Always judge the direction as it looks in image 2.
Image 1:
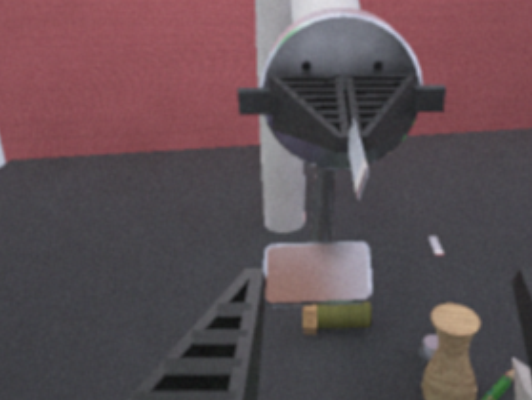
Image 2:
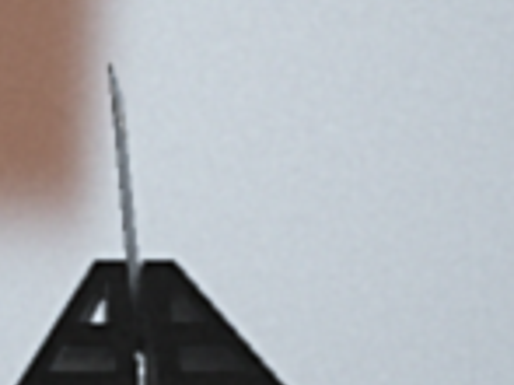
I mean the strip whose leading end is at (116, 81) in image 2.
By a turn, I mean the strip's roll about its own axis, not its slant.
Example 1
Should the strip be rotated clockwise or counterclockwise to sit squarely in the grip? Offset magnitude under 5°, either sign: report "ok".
clockwise

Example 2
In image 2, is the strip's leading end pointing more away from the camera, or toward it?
away
